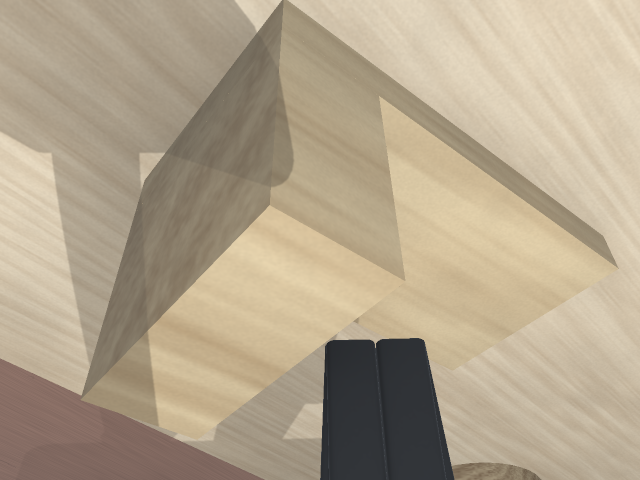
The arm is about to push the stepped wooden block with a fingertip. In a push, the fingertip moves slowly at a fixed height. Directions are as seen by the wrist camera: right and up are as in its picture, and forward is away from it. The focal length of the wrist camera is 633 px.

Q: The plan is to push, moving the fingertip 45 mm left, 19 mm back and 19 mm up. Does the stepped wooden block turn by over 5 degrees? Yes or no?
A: No
